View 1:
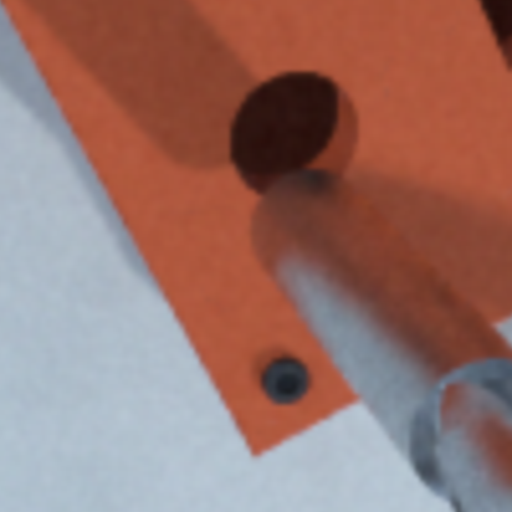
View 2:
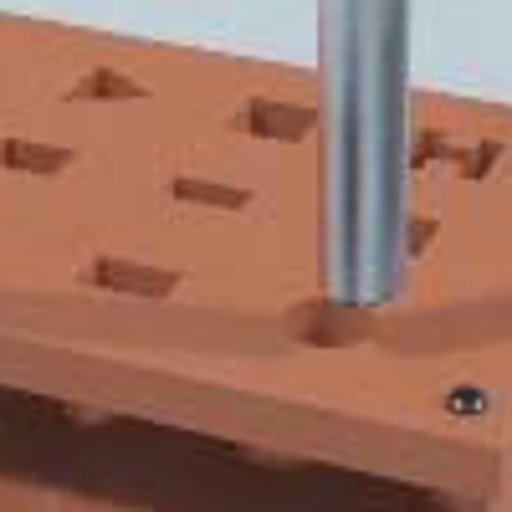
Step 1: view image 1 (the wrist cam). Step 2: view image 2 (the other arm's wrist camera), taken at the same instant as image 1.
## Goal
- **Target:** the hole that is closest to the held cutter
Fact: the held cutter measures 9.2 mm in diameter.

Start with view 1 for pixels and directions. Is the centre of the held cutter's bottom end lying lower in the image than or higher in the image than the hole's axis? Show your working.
Leading end at (304, 224), hole at (294, 137)
Gap along the axis ≈ 6.4 mm
Pushed straight in, it lands at (287, 199)
Its miss has a component of 62.5 px toward the bottom of the picture
Scale that way ≈ 12.37 px/mm
Offset = 62.5 / 12.37 = 5.1 mm
So: lower
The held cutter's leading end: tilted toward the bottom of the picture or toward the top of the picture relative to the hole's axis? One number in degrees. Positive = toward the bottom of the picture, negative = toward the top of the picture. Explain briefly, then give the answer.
Leading end at (304, 224)
30 mm back along its center line: (409, 344)
If it were straight, that would be at (403, 366)
The difference has a component of 21.2 px toward the top of the picture
At about 14.47 px/mm, that's 21.2 / 14.47 = 1.5 mm
Its rear end leans asin(1.5 / 30) = 3° that way, so its leading end points toward the bottom of the picture
So: 3
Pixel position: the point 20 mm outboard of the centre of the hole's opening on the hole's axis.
(353, 214)
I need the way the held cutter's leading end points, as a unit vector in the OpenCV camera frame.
[-0.10, -0.47, 0.88]
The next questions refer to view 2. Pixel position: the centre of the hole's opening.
(329, 321)
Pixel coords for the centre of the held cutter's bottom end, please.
(361, 290)
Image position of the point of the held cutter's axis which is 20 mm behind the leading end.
(363, 112)
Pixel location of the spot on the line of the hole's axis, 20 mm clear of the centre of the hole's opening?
(335, 154)
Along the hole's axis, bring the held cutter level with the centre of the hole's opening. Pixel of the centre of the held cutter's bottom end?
(359, 342)
